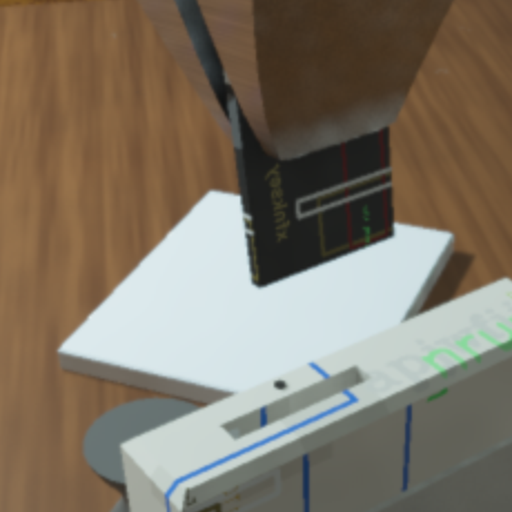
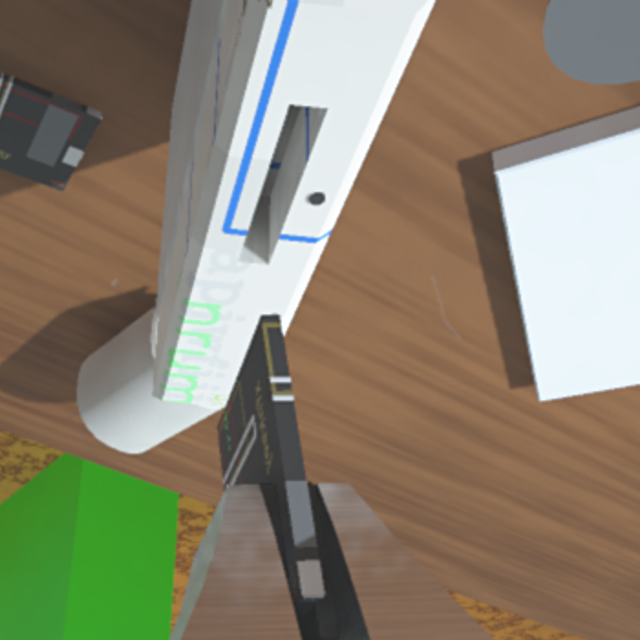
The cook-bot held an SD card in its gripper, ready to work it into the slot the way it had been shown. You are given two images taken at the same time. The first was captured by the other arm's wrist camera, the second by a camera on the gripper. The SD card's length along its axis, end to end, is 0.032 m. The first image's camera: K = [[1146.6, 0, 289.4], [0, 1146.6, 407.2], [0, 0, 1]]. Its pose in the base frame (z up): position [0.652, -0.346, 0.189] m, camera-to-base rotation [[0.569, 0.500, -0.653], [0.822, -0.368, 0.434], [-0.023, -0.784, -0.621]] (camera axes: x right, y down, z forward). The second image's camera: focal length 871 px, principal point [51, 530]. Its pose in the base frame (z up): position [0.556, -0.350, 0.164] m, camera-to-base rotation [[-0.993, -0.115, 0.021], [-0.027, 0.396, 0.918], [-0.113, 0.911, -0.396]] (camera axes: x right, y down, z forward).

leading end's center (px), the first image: [325, 260]
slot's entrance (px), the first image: [297, 401]
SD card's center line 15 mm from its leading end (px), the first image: [316, 160]
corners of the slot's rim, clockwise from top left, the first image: [219, 425], [356, 365], [372, 378], [234, 440]
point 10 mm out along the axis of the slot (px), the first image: [296, 349]
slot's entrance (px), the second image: [278, 193]
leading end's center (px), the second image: [244, 375]
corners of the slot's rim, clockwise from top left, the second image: [289, 104], [328, 108], [269, 265], [237, 261]
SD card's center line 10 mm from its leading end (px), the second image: [254, 449]
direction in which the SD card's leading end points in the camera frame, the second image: [-0.03, -0.92, 0.39]
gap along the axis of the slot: 25.7 mm
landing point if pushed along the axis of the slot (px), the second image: [249, 210]
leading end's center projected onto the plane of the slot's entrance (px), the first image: [325, 402]

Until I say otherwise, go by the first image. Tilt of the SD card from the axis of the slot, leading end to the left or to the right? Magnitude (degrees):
right, 4.5°

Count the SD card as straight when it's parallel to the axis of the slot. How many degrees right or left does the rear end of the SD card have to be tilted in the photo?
4.5° right.

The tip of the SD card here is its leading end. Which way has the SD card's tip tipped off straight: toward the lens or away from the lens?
Toward the lens, by 6.8°.

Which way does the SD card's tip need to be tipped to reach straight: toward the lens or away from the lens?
Away from the lens, by 6.8°.

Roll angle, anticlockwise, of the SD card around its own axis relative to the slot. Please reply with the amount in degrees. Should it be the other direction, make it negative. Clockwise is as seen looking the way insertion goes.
0.3

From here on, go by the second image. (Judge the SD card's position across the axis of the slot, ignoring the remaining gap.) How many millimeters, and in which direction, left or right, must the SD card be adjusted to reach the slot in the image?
3.5 mm, right

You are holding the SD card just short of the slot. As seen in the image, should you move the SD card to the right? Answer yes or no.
Yes

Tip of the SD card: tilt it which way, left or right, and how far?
7.8° to the right

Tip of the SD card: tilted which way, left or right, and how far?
7.8° to the left
